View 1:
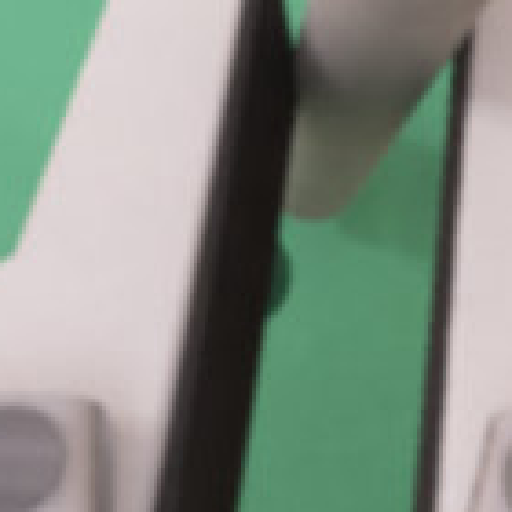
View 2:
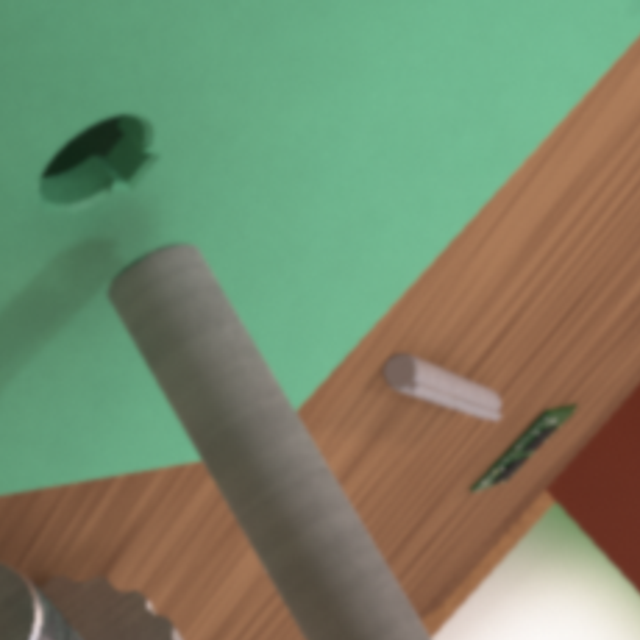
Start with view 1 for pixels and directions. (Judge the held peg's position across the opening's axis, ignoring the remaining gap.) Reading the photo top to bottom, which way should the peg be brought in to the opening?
Toward the bottom
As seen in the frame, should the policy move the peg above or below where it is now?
Below
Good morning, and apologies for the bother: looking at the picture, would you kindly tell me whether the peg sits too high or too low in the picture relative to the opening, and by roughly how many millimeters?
Too high, by 7.2 mm
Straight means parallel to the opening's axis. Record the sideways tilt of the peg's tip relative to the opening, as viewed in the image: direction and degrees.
Left, 11°
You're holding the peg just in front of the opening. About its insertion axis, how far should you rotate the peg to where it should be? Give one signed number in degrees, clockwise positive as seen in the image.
+4°
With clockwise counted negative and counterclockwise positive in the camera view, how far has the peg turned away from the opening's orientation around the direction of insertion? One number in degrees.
+4°
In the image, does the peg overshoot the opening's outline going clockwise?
No.
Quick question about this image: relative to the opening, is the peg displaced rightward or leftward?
It's displaced rightward.
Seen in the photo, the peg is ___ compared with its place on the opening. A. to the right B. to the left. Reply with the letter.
A
